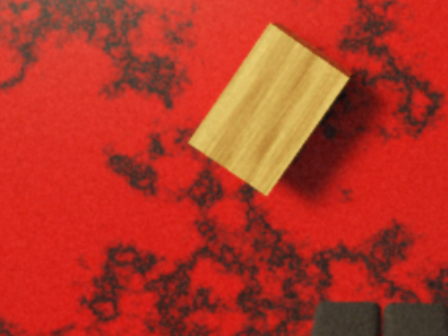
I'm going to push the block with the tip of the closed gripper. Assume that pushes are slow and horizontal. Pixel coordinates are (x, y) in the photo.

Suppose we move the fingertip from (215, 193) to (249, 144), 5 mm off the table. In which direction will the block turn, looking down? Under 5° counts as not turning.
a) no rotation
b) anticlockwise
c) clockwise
a
